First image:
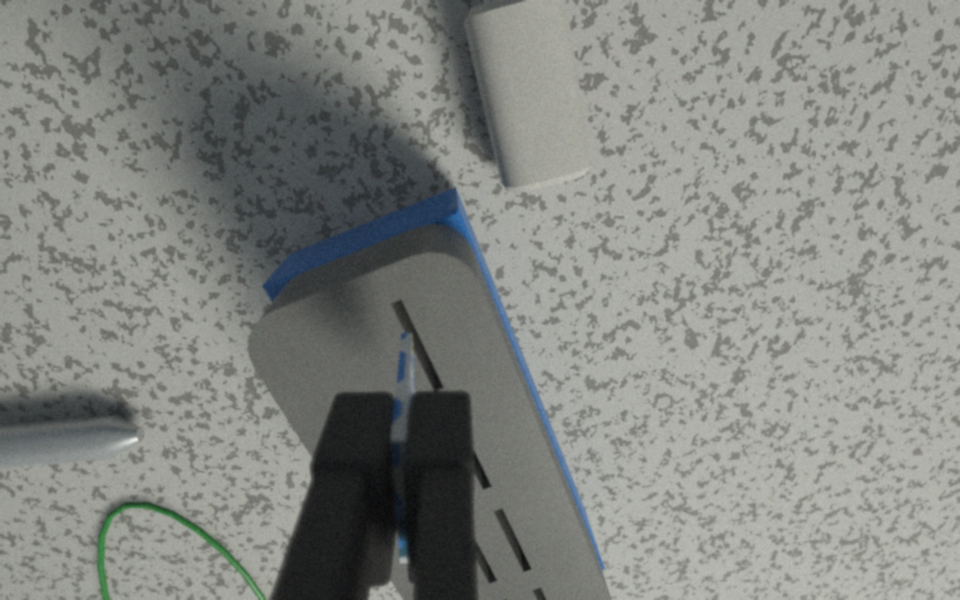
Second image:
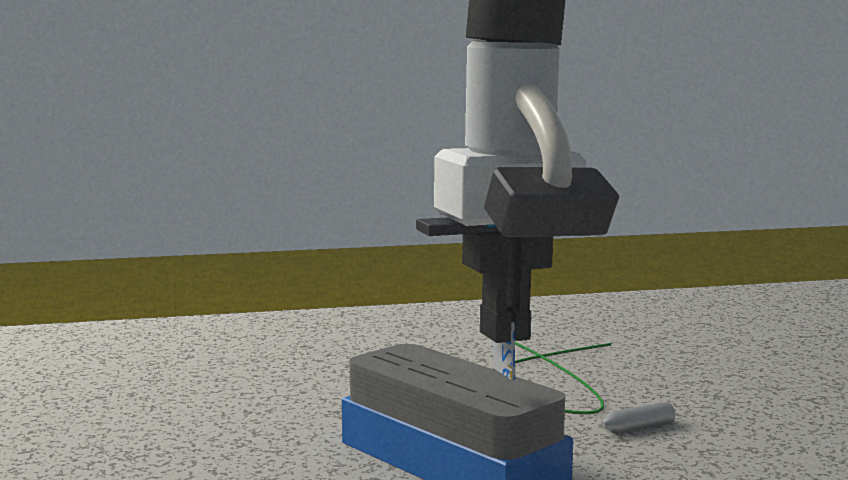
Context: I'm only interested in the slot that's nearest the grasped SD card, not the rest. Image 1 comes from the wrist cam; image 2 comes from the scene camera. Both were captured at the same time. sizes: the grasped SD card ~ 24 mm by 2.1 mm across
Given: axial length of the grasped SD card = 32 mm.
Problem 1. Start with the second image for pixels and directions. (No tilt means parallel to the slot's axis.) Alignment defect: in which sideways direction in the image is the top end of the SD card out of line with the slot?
Left
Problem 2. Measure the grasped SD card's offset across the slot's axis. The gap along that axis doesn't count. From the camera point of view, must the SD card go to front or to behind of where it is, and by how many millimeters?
To front, 1.1 mm
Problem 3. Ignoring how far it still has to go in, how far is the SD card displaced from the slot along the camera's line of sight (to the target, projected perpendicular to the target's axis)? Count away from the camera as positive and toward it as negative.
+1.1 mm
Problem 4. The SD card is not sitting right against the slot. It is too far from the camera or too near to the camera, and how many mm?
Too far from the camera, by 1.1 mm.
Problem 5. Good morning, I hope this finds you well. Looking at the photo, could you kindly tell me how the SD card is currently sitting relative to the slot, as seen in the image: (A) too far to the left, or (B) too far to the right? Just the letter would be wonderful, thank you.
B
